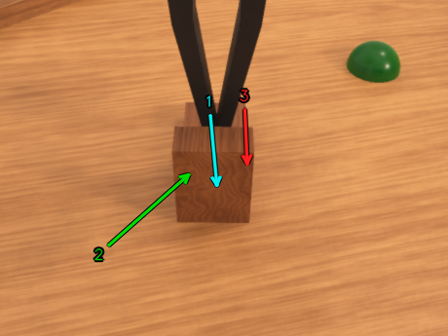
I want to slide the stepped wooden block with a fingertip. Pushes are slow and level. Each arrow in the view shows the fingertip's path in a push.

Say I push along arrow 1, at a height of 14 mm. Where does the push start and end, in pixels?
From (210, 115) to (216, 185)

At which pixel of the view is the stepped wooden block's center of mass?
(214, 161)

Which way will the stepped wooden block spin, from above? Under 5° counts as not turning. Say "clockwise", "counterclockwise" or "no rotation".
no rotation
